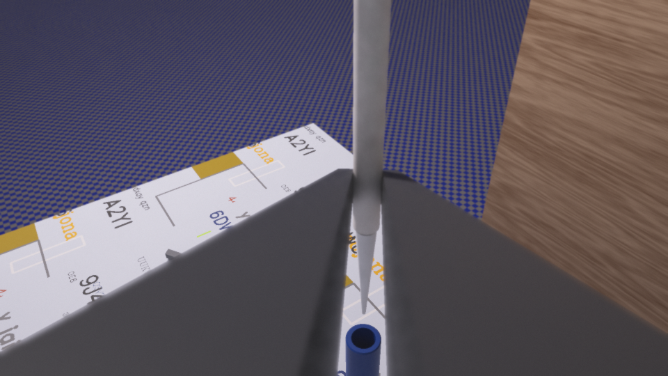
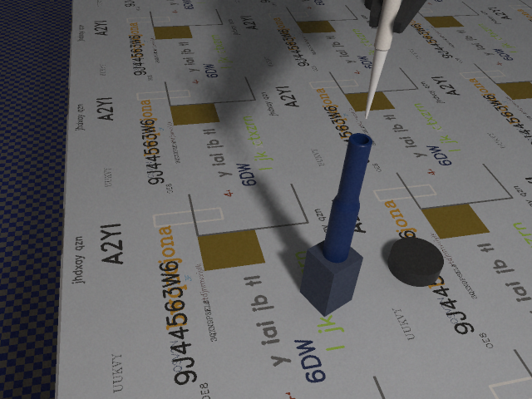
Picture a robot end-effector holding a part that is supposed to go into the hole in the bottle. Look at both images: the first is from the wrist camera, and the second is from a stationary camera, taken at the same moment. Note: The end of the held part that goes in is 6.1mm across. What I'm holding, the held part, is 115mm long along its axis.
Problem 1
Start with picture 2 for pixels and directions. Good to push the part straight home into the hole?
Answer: Yes. It's lined up and straight, so push it straight in.
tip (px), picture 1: (363, 312)
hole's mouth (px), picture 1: (363, 338)
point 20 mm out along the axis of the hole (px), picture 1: (364, 299)
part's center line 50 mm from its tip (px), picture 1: (367, 190)
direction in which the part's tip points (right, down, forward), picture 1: [0.02, 0.78, 0.62]
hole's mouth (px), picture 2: (360, 139)
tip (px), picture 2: (365, 118)
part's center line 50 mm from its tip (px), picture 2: (387, 20)
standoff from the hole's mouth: 1.30 cm
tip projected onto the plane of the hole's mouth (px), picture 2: (360, 139)
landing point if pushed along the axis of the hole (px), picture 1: (363, 337)
